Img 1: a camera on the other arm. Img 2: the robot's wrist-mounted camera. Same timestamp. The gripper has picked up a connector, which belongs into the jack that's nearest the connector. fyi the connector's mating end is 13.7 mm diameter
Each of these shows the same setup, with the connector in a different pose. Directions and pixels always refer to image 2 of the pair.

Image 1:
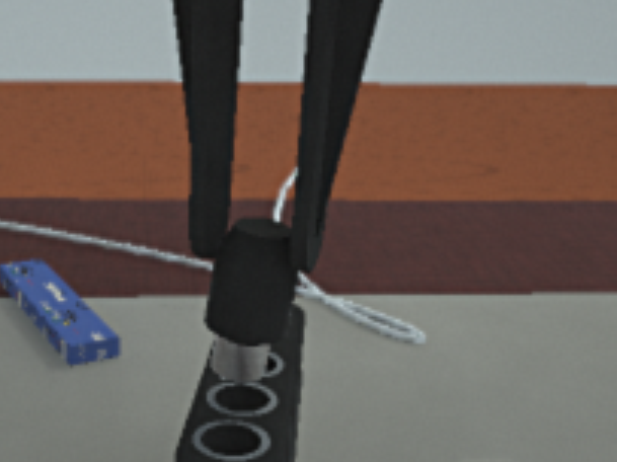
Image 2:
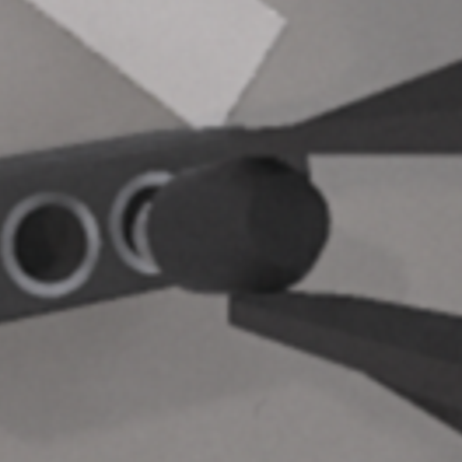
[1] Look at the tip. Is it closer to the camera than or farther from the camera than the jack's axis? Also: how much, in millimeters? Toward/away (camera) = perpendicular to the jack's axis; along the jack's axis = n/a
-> 1 mm closer
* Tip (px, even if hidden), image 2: (166, 235)
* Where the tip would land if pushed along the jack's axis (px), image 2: (152, 233)
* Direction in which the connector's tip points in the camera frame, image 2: [-0.26, 0.12, 0.96]

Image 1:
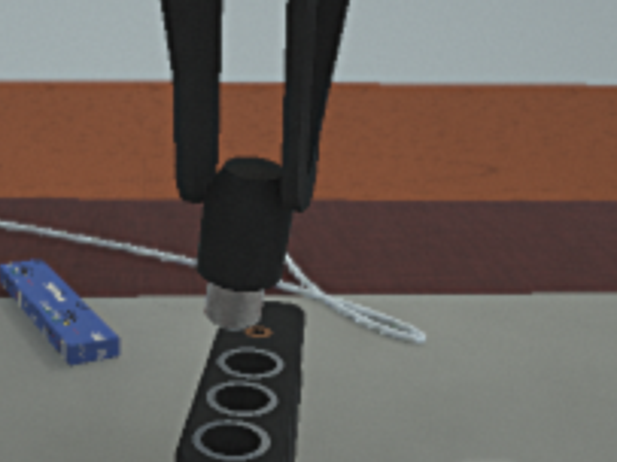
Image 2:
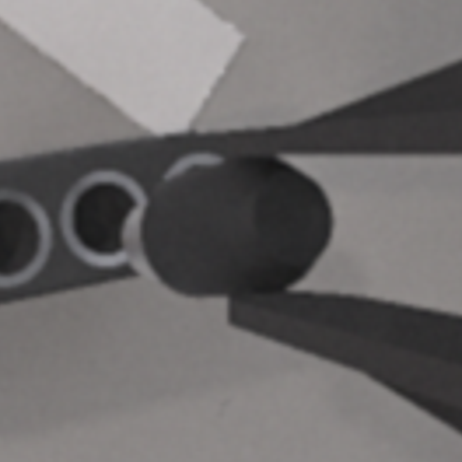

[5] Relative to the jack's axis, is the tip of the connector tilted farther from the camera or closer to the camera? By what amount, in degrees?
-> 5° closer

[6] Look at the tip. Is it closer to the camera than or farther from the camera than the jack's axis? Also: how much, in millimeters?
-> 0 mm
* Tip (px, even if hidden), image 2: (153, 241)
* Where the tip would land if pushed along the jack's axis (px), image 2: (107, 237)
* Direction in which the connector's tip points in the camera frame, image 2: [-0.34, 0.15, 0.93]

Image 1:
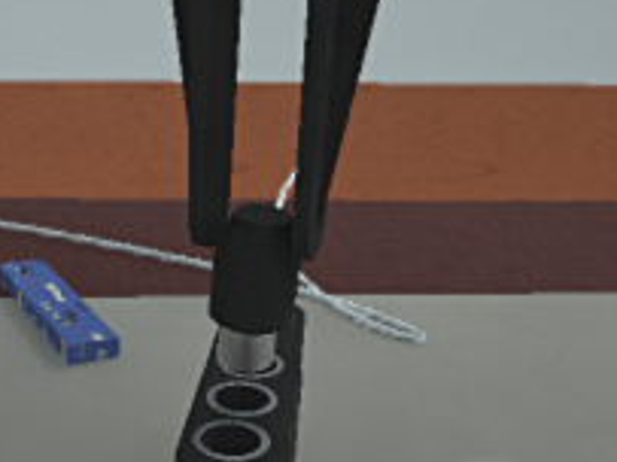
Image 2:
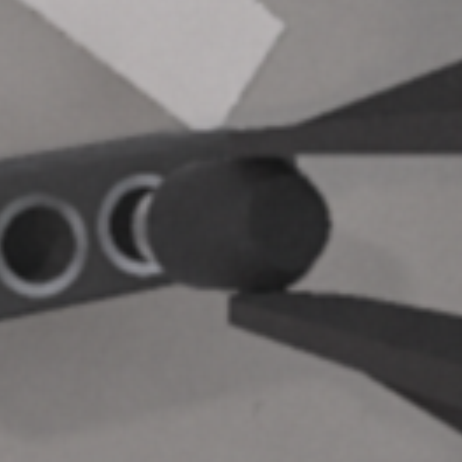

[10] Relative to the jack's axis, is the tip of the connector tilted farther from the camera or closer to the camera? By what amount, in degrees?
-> 1° closer

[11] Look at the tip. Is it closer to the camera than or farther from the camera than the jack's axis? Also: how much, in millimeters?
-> 0 mm
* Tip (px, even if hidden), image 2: (165, 227)
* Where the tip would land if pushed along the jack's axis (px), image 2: (144, 224)
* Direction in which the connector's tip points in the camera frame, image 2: [-0.27, 0.07, 0.96]
